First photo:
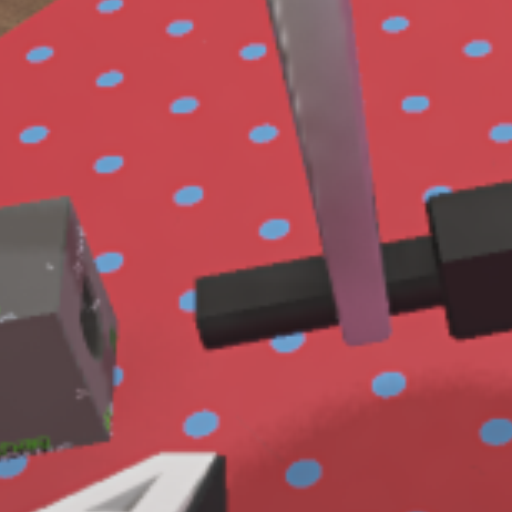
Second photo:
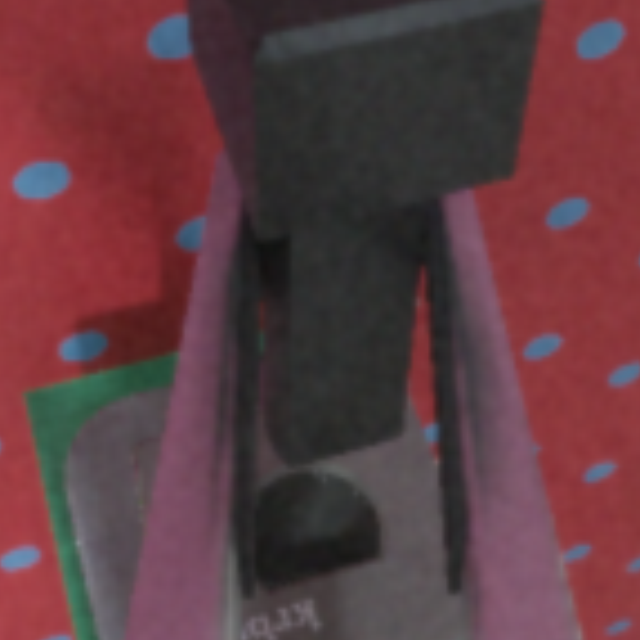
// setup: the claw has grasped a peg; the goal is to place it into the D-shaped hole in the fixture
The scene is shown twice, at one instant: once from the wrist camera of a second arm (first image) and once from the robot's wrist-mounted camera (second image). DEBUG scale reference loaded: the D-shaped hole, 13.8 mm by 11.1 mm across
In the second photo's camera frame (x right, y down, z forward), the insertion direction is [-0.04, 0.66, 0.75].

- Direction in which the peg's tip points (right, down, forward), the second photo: [-0.02, 0.66, 0.75]
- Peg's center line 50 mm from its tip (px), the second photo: [350, 12]
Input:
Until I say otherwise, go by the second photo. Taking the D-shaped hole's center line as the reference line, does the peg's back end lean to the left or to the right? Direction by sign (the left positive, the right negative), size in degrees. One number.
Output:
1
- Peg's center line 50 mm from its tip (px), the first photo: [497, 258]
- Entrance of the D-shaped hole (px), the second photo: [310, 531]
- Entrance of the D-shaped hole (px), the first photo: [90, 317]
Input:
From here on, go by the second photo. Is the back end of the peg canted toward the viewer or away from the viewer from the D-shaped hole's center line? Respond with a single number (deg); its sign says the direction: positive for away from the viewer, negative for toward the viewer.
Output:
0
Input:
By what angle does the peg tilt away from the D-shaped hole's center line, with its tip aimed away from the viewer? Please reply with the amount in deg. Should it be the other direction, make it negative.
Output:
0
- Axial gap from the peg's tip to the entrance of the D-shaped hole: 17.7 mm
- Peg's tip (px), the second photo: [334, 418]
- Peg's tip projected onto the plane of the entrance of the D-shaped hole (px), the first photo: [92, 333]
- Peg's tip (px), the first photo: [199, 314]
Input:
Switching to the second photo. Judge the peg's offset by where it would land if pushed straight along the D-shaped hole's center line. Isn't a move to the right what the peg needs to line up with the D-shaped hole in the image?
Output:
No
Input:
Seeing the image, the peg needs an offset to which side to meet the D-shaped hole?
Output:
The left
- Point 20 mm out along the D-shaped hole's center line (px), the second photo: [315, 425]
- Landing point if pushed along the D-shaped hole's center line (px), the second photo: [328, 512]
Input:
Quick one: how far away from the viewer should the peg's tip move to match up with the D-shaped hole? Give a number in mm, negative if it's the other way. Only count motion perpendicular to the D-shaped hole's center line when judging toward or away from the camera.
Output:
-2.1
